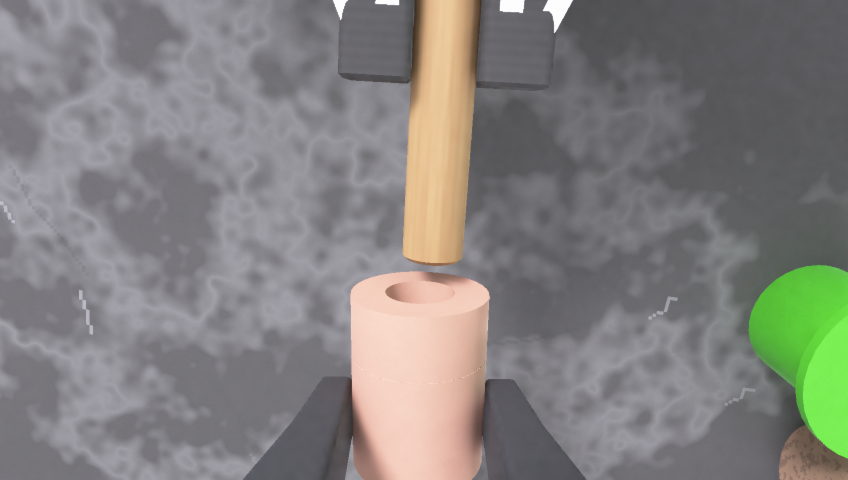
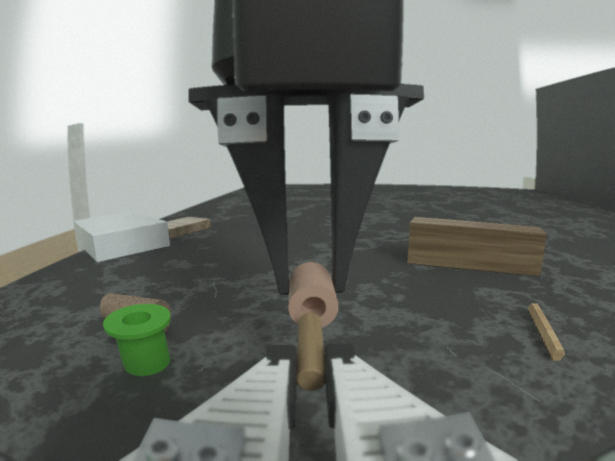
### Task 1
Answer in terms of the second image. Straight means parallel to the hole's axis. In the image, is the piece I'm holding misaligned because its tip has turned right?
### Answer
Yes
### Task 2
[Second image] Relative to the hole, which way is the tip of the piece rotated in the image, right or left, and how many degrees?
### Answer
Right, 2 degrees
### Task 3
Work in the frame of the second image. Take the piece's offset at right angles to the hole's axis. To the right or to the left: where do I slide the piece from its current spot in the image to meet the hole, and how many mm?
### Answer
To the right, 1.9 mm
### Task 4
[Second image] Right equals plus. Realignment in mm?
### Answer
1.9 mm
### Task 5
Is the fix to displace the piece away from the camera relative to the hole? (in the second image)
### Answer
No
